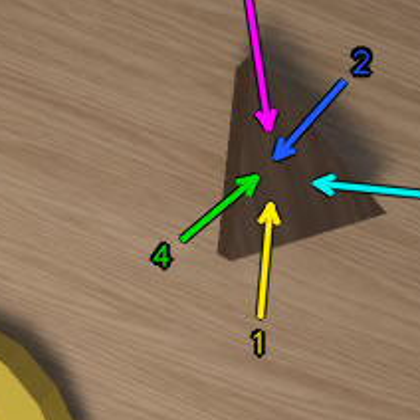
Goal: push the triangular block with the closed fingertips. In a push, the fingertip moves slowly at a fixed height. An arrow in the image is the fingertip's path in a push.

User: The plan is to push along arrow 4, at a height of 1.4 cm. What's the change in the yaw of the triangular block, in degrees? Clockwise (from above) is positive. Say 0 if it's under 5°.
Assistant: 0
